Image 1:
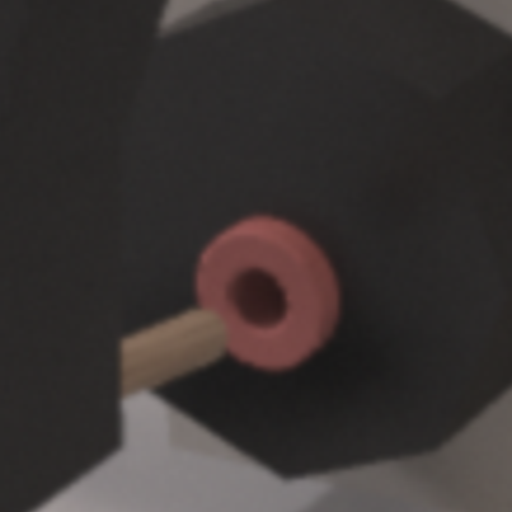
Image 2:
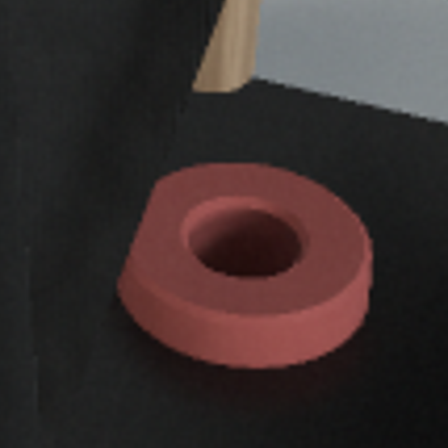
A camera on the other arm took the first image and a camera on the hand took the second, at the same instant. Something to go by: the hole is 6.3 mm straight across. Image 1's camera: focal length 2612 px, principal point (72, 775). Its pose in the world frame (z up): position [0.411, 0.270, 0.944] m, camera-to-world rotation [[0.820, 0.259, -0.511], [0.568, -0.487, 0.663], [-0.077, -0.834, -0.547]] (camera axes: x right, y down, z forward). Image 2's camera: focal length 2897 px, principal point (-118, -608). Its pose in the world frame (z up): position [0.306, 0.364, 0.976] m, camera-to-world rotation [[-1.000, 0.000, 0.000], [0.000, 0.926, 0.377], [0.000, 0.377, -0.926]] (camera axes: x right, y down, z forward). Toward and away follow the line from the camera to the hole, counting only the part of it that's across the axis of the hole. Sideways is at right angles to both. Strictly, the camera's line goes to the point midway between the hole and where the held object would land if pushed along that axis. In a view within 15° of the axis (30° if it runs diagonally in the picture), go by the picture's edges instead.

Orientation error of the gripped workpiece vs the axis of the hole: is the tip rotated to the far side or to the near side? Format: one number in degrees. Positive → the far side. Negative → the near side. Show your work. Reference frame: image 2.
If it were straight, the gripped workpiece would be seen about 55° from end-on
It's seen about 47° from end-on
Its rear end leans 55 - 47 = 8° to the near side, so its tip points to the far side
So: 8
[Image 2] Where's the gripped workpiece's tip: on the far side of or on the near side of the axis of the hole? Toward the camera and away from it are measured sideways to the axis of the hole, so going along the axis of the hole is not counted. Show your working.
Image 2: tip at (210, 61), hole at (244, 236)
Image 1: tip at (205, 334), hole at (257, 301)
Let g be the gap along the axis, d the offset away from image 2's camera, and s the offset to the right in image 2
s ≈ -2.4 mm
In image 2 it looks 8.8 mm out along the axis: 0.79 g + 0.62 d + 0.01 s = 8.8
In image 1 it looks -0.2 mm across the axis (down is positive): 0.68 d - 0.73 s = -0.2
Solving: g = 13.4 mm, d = -2.9 mm
So: near side
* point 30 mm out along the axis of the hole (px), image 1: (81, 425)
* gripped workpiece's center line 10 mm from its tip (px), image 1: (145, 360)
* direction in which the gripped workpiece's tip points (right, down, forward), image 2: [0.00, 0.86, 0.51]
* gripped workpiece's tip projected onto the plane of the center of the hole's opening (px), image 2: (200, 265)
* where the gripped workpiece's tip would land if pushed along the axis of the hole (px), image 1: (281, 281)
